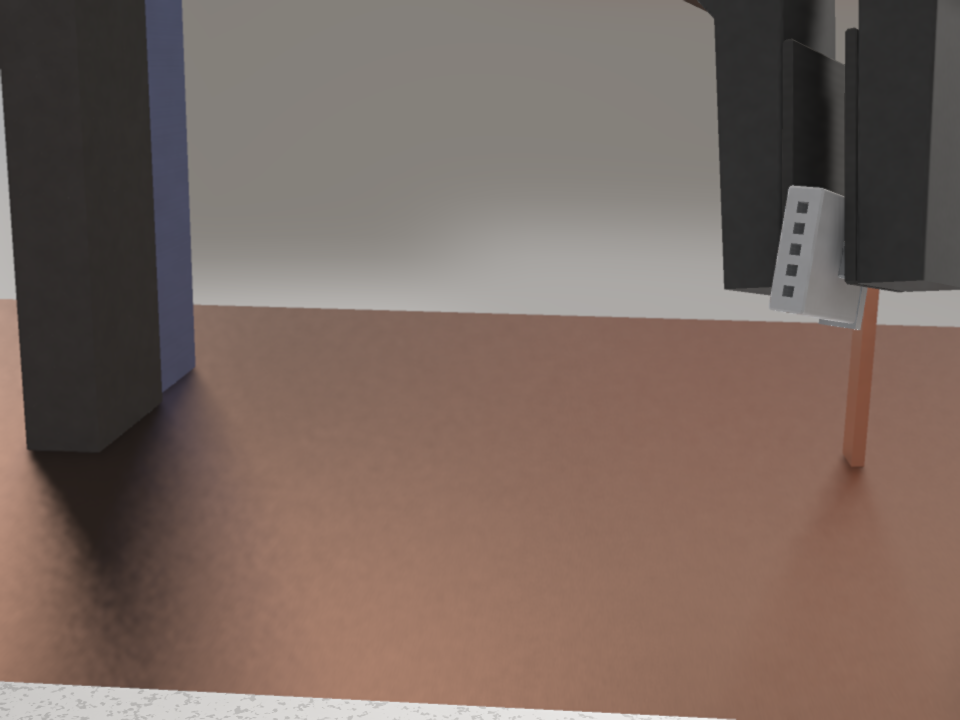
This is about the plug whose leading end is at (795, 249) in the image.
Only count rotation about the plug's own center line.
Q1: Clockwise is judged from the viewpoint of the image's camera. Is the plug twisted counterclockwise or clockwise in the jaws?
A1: Clockwise

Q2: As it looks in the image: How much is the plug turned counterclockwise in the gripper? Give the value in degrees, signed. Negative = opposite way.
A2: -9

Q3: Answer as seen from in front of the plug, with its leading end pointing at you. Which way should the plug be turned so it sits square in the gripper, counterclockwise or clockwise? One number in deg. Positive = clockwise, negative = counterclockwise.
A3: -9

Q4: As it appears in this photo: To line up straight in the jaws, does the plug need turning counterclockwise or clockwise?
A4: Counterclockwise
